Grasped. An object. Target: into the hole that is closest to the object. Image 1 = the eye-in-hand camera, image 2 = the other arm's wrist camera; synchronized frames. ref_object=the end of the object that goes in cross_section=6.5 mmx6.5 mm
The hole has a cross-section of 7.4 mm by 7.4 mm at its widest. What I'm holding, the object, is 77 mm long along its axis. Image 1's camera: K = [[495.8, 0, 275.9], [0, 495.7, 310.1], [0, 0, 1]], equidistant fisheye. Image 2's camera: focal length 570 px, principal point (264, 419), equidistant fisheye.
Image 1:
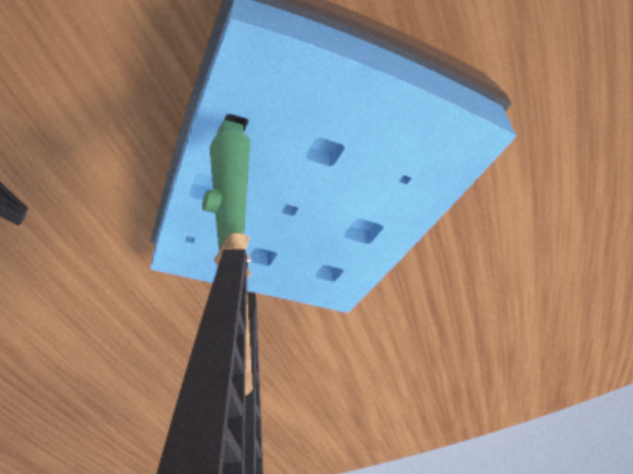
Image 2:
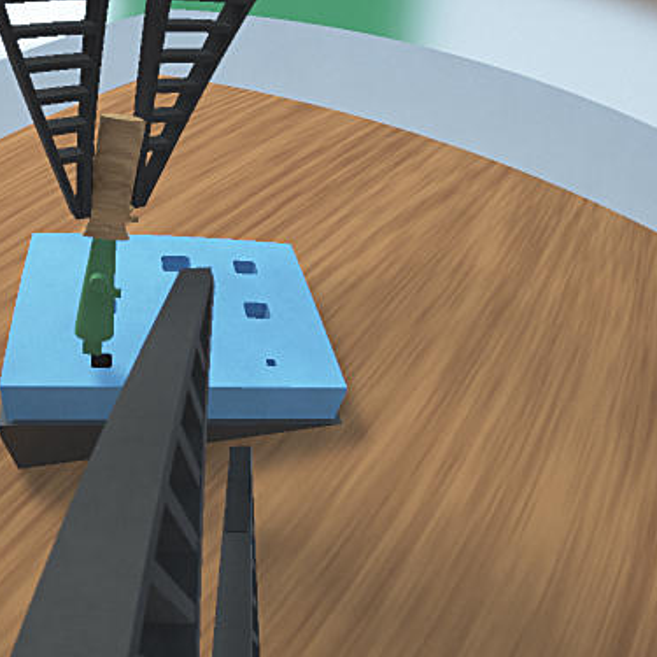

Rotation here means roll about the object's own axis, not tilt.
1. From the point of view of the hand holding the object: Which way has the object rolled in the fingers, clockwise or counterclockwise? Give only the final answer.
clockwise
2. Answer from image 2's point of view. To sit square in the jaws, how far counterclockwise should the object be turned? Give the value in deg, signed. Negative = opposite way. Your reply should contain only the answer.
29.0
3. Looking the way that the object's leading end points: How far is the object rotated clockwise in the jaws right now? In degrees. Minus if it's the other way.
29.0
